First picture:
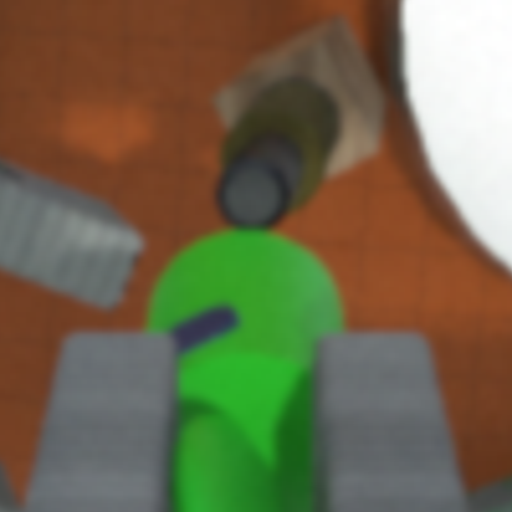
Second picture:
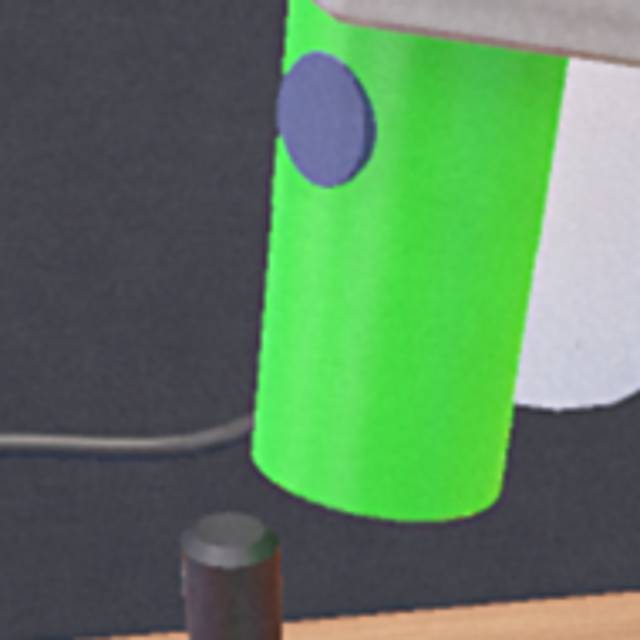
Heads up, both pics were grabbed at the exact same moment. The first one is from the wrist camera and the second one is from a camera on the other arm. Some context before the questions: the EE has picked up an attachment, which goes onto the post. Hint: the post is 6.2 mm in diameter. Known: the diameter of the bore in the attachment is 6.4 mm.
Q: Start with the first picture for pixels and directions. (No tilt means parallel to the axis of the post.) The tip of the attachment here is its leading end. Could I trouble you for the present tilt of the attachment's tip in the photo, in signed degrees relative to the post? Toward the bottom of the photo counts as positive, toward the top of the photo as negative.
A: -9°
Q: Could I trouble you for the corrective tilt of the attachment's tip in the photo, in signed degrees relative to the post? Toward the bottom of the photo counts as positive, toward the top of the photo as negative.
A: +9°
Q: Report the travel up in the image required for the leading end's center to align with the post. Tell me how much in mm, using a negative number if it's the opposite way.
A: 9.7
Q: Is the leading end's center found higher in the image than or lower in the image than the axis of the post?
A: lower
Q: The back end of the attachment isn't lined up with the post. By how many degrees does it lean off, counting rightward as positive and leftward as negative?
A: +5°
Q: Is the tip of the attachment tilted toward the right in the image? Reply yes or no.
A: no
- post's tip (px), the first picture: (252, 197)
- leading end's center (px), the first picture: (245, 321)
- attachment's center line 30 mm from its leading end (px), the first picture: (245, 475)
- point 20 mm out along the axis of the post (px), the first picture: (230, 236)
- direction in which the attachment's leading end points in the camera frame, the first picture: [0.00, -0.41, 0.91]
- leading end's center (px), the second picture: (377, 473)
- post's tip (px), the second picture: (229, 529)
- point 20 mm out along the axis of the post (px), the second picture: (209, 211)
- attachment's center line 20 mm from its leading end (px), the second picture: (417, 143)
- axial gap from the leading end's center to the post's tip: 3.0 mm
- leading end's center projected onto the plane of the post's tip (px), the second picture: (377, 515)
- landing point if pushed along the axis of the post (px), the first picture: (248, 314)
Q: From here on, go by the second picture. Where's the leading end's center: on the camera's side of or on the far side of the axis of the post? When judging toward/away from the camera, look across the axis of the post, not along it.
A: far side
